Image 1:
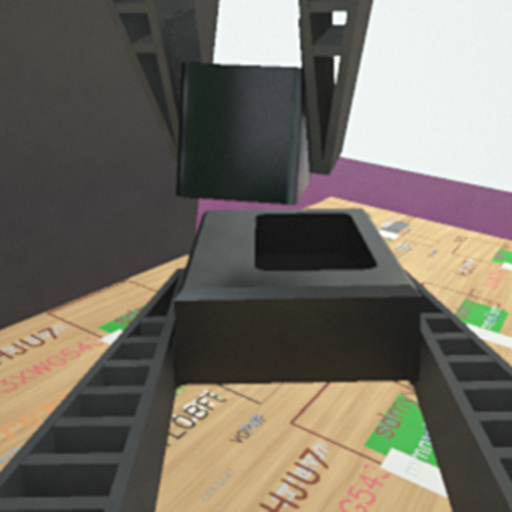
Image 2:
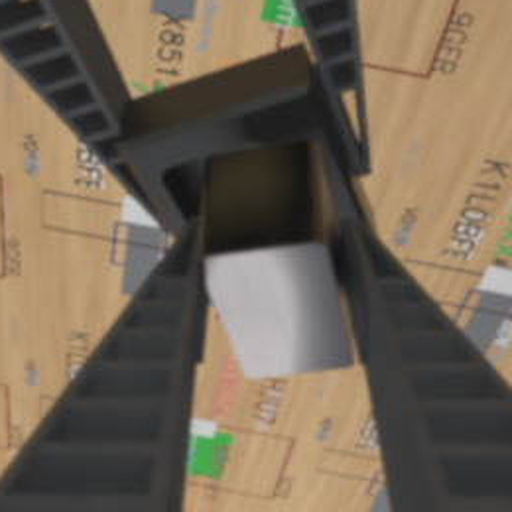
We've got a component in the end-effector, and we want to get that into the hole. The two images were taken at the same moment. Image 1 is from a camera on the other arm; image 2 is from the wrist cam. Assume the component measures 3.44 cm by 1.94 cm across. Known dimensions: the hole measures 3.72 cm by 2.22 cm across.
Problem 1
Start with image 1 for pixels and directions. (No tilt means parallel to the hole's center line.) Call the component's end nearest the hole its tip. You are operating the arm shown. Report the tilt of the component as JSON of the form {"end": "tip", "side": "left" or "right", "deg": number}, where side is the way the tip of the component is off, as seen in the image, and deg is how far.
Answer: {"end": "tip", "side": "left", "deg": 3}
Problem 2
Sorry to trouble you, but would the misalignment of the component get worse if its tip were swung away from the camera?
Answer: No
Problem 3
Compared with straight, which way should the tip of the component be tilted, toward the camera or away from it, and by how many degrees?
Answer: Away from the camera, 5°
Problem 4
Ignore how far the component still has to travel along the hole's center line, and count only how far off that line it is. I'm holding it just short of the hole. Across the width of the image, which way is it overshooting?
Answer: To the left.
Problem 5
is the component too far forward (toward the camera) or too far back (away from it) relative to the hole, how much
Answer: too far forward, 12 mm
